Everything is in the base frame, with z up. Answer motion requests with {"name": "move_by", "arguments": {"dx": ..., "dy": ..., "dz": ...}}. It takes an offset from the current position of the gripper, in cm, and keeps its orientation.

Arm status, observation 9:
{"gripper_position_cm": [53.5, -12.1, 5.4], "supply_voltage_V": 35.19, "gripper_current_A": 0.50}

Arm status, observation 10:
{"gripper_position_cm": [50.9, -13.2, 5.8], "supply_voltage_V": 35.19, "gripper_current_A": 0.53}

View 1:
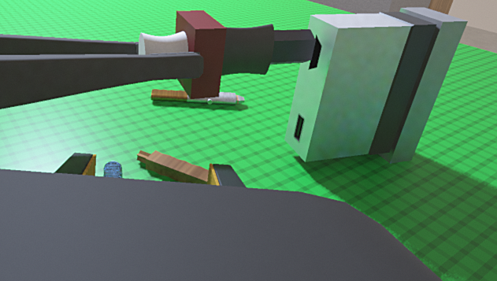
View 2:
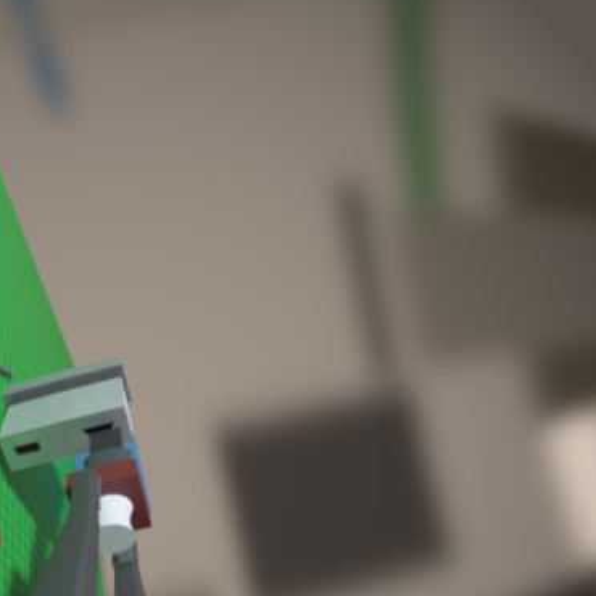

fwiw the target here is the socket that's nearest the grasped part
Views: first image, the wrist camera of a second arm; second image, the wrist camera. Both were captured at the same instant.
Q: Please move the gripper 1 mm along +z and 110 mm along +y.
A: {"name": "move_by", "arguments": {"dx": 0.0, "dy": 11.0, "dz": 0.1}}

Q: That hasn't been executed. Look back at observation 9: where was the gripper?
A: [53.5, -12.1, 5.4]

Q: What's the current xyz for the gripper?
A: [50.9, -13.2, 5.8]

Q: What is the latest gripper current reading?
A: 0.53 A
